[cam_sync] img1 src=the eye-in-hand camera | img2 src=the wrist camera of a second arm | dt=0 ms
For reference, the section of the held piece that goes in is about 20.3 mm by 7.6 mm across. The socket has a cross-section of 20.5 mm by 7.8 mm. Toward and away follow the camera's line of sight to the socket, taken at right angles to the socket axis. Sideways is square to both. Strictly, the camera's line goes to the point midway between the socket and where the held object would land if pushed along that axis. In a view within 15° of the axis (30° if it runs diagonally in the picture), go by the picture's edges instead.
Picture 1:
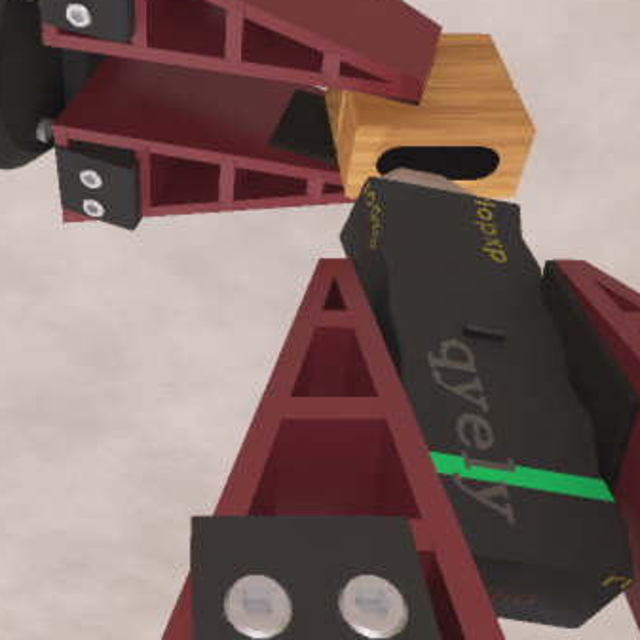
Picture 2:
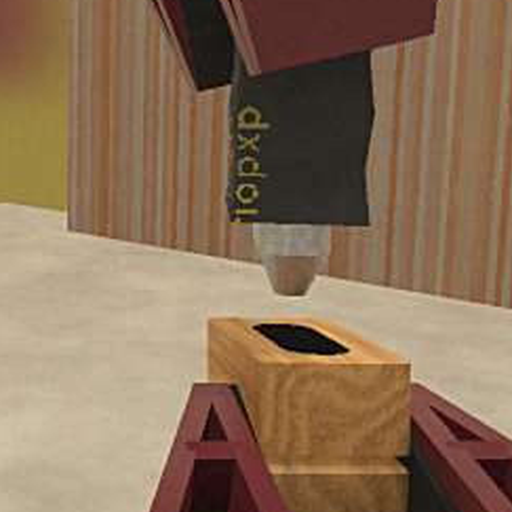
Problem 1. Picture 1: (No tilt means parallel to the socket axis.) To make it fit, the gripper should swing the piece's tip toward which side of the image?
Left
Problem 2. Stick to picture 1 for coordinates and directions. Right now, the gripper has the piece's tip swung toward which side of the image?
Right
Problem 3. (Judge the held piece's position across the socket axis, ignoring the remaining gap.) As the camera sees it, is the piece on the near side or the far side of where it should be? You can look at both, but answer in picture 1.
the near side
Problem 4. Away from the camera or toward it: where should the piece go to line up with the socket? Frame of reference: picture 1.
Away from it
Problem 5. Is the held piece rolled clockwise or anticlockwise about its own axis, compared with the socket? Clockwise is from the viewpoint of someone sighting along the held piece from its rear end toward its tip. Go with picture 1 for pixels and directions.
Clockwise
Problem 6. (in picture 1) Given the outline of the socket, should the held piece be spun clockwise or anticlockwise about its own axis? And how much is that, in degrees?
Anticlockwise, 11°
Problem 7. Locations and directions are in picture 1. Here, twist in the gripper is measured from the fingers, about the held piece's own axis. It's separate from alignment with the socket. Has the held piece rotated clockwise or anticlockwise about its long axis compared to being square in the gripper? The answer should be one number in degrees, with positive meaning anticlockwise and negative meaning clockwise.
-11
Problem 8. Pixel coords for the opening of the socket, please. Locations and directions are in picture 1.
x=437, y=163
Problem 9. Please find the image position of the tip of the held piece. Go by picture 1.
x=417, y=179
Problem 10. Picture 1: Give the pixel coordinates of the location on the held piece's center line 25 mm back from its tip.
x=446, y=309
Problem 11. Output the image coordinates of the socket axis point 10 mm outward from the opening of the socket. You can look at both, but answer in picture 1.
x=452, y=207
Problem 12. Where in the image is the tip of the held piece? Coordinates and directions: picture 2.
x=287, y=288
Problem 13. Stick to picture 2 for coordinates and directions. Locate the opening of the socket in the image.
x=298, y=338
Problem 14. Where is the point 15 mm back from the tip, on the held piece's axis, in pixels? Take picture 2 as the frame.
x=292, y=159
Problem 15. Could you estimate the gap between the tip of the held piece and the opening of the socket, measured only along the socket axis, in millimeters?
7 mm
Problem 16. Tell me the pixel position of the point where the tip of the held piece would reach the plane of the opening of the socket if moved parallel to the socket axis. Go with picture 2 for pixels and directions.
x=286, y=346
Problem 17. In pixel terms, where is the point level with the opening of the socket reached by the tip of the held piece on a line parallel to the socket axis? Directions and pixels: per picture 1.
x=409, y=150
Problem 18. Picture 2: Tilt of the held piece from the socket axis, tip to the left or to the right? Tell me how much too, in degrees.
Left, 1°
